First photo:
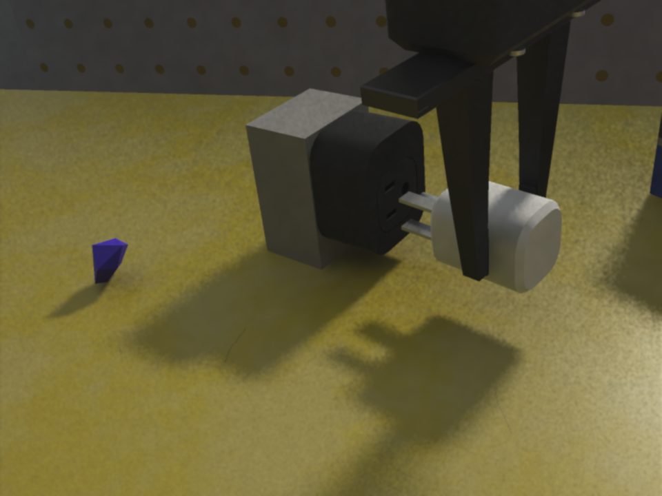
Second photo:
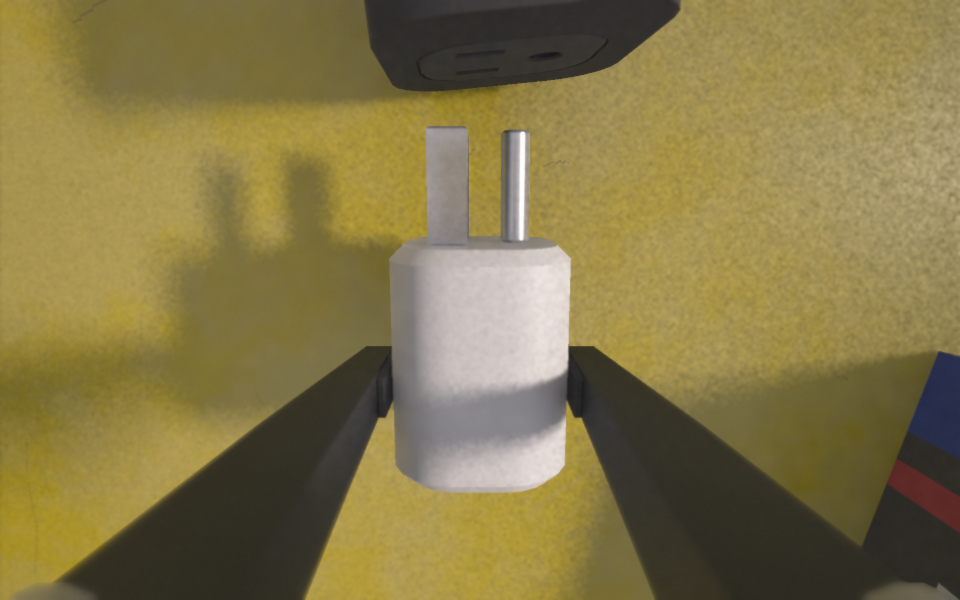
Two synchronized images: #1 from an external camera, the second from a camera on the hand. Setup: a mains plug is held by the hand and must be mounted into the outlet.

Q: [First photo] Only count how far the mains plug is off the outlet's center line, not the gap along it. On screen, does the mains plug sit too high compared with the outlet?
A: No

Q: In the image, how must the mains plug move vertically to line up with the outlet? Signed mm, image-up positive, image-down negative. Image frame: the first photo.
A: +2.1 mm

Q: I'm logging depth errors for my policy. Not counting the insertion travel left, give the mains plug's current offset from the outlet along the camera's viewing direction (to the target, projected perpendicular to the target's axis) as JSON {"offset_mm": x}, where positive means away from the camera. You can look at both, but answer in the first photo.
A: {"offset_mm": -5.8}

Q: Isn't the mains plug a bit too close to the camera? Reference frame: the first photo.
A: Yes

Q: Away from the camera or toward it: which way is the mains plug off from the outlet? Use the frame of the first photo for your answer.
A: toward

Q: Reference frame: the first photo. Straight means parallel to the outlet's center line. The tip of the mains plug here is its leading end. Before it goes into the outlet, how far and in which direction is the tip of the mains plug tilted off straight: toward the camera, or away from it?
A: 5° away from the camera

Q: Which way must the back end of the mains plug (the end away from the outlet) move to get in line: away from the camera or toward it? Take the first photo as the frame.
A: Away from the camera

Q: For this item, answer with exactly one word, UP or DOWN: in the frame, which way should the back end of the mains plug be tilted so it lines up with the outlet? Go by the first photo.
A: UP

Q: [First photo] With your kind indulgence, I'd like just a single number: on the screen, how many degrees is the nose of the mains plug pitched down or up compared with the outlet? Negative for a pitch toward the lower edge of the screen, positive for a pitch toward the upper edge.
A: +3°

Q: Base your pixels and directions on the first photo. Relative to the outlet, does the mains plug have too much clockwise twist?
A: No.
